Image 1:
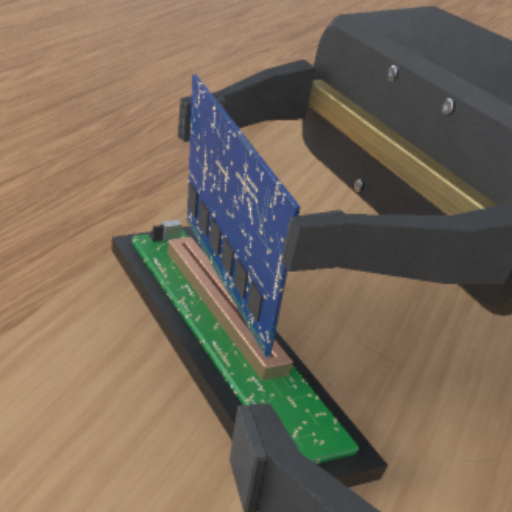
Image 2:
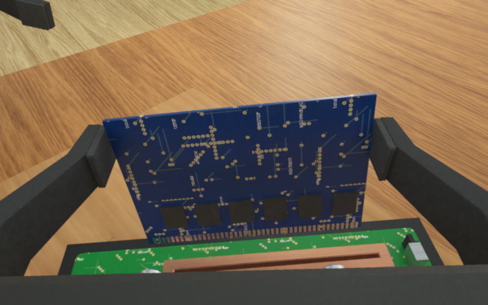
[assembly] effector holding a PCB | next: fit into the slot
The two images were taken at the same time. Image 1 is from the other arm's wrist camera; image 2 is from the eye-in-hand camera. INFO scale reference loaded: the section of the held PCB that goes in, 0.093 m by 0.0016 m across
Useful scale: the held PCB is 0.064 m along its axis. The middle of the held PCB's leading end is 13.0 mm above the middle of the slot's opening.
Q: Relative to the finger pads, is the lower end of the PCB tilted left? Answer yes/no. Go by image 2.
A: no
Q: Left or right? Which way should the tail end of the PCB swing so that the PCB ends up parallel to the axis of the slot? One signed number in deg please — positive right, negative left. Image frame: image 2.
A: 6
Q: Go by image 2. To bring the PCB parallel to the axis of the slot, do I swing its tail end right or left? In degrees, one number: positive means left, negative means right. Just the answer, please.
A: -6
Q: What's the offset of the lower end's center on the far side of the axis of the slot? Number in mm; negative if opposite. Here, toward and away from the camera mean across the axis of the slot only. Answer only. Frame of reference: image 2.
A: 5.4
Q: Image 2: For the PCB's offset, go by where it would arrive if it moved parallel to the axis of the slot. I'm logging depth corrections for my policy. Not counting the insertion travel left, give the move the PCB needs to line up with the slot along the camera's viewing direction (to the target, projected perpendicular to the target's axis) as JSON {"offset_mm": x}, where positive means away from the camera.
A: {"offset_mm": -5.4}
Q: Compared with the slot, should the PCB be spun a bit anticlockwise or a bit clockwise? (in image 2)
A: anticlockwise
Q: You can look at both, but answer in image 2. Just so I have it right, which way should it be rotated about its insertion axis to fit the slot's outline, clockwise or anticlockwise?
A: Anticlockwise
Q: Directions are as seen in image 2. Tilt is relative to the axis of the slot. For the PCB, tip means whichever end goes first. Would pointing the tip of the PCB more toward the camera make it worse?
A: Yes
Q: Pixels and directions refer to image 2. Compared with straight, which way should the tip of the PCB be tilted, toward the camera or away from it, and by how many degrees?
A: Away from the camera, 7°
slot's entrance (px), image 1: (224, 293)
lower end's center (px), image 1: (224, 283)
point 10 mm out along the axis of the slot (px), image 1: (227, 274)
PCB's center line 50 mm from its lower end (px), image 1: (235, 170)
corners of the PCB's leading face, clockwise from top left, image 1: (188, 225), (191, 224), (267, 353), (264, 354)
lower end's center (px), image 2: (253, 234)
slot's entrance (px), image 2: (278, 263)
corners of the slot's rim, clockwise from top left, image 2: (178, 269), (374, 253), (376, 257), (178, 273)
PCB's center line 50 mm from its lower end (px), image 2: (241, 141)
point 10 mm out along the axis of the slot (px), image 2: (279, 251)
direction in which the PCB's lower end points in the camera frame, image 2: [0.10, 0.81, 0.58]
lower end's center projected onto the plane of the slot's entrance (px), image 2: (253, 251)
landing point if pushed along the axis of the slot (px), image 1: (219, 309)
